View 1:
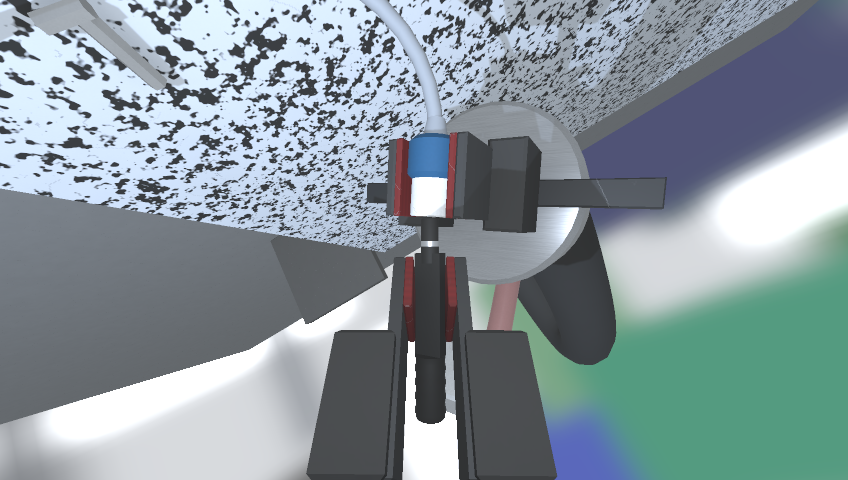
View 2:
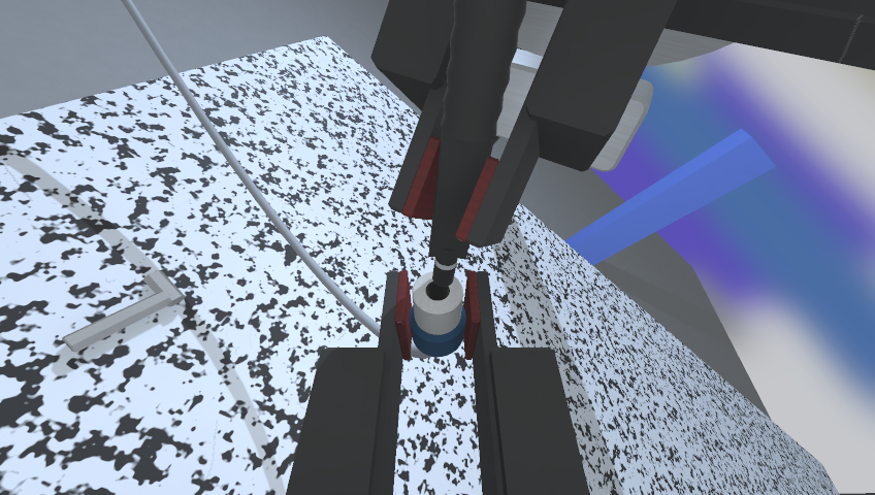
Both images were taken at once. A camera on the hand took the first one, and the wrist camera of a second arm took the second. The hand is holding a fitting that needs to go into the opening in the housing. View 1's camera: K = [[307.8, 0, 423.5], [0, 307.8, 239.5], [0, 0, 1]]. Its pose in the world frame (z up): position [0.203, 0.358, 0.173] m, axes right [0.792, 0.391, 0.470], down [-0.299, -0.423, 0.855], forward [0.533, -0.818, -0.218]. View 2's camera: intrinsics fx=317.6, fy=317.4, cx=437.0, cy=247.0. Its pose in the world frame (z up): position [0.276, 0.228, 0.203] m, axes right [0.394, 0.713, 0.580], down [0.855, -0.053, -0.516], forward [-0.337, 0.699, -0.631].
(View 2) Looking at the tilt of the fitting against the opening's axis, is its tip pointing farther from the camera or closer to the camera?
closer
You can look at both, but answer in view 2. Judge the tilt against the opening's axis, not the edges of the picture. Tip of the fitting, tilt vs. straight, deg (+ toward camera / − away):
2.9°
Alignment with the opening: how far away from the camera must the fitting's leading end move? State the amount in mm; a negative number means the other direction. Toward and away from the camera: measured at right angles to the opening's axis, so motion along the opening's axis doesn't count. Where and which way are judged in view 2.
-3
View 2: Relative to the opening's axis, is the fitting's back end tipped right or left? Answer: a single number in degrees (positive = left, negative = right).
-5.5
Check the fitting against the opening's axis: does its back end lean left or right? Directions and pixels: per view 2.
right
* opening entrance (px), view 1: [430, 216]
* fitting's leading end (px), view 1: [429, 219]
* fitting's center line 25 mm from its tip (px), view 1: [430, 302]
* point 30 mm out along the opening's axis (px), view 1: [425, 310]
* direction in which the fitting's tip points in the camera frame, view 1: [0.00, -1.00, 0.03]
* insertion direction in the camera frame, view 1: [0.06, -1.00, -0.06]
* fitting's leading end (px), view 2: [442, 278]
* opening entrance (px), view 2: [437, 290]
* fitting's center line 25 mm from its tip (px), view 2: [456, 201]
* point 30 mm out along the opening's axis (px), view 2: [437, 197]
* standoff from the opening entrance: 1 mm
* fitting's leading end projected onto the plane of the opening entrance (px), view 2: [442, 280]
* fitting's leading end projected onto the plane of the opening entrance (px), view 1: [429, 216]
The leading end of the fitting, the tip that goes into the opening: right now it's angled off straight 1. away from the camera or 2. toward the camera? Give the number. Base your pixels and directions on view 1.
1
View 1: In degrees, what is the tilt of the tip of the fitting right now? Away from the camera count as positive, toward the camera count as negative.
+5.1°
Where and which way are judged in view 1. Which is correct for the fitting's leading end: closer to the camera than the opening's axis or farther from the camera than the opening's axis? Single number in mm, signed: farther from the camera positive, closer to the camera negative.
-3
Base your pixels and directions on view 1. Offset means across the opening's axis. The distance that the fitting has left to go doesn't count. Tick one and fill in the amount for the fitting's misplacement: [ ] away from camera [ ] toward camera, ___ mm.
Toward camera, 3 mm
